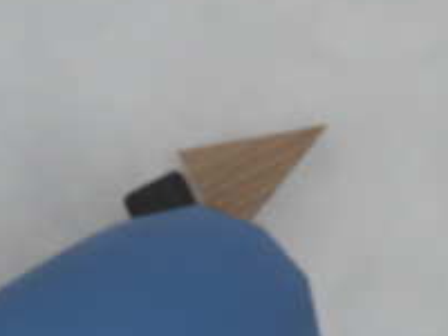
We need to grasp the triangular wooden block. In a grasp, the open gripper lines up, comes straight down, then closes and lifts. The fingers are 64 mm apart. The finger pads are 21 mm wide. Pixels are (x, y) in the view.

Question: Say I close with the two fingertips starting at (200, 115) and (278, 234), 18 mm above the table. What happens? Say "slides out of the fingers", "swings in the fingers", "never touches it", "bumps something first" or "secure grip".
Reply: secure grip
